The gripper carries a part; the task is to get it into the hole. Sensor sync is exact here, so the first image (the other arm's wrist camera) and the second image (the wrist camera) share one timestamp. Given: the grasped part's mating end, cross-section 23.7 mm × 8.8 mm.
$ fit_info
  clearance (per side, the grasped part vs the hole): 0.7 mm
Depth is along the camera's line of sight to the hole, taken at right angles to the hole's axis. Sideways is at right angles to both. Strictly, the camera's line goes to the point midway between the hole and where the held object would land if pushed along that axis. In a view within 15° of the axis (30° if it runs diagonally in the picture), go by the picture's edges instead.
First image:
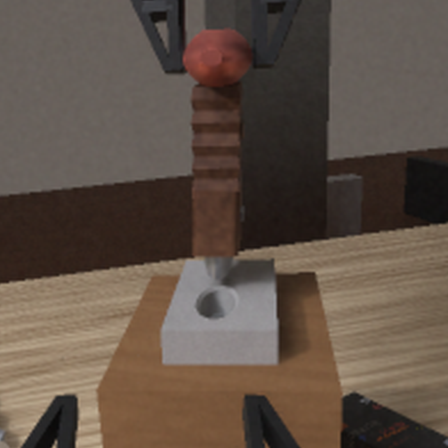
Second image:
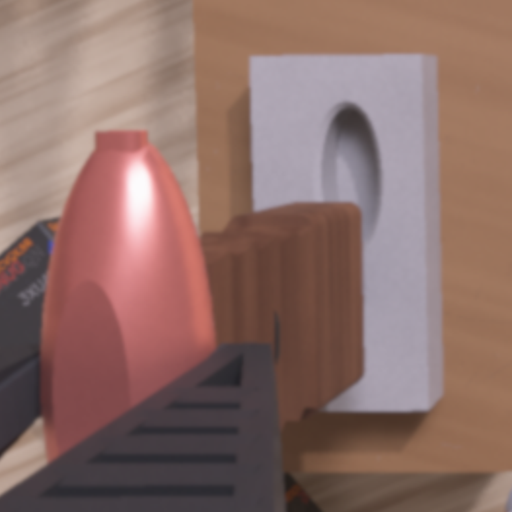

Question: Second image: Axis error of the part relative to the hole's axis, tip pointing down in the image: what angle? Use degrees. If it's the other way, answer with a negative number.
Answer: 1

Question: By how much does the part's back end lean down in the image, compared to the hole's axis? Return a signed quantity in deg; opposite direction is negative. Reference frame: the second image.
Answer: -1

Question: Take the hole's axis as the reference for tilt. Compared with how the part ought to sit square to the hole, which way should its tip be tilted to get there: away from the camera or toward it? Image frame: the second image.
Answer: Away from the camera

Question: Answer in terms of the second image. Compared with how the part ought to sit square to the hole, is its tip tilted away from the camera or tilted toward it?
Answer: Toward it

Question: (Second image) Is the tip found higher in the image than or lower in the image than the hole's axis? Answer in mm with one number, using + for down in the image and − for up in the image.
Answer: 17

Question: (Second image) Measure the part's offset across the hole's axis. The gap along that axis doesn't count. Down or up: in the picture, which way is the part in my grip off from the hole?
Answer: down

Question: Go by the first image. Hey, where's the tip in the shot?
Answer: (218, 269)

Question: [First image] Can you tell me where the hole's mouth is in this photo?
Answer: (217, 301)

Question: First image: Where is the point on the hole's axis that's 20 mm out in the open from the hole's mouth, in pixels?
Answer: (214, 233)

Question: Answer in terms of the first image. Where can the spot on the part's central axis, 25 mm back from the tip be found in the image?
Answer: (218, 188)

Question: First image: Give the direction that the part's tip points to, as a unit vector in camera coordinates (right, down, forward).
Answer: [0.03, 0.93, 0.37]

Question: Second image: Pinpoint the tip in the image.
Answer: (344, 283)

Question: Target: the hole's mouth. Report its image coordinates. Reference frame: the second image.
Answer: (347, 178)

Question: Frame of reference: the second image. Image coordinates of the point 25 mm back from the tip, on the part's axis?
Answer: (277, 314)

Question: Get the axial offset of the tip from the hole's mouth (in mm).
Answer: 4

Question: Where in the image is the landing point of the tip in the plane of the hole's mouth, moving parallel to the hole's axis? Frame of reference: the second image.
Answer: (353, 279)

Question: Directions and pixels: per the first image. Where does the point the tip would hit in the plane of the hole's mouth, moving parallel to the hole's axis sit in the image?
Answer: (219, 281)

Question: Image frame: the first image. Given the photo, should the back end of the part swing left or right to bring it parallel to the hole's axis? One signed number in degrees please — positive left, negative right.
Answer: 2

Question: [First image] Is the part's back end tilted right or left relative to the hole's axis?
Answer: right
